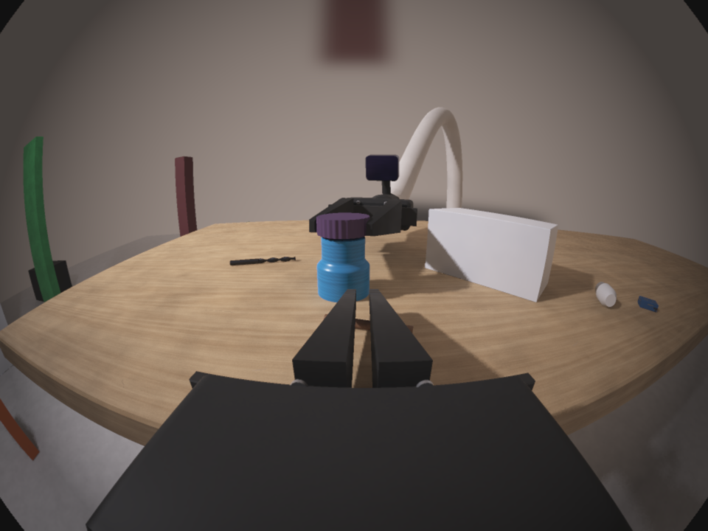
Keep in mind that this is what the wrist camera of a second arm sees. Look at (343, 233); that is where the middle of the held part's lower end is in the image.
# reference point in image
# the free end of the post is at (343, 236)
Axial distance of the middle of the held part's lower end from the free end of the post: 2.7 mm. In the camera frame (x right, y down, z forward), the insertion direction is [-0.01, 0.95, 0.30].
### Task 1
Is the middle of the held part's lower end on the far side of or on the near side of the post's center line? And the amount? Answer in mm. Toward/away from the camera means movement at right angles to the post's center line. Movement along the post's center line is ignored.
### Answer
Can't tell exactly from this view: somewhere between 10.0 mm to the near side and 7.0 mm to the far side. I'd look again from closer, or from another side.
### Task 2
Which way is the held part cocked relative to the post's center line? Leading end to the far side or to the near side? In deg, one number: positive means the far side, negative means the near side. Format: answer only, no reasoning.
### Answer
+1
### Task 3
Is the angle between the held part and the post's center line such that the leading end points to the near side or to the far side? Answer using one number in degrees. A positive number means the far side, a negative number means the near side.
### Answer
+1
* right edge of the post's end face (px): (364, 236)
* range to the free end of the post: 21.7 cm
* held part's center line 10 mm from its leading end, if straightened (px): (343, 221)
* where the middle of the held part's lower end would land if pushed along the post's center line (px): (343, 236)
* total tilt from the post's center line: 1°
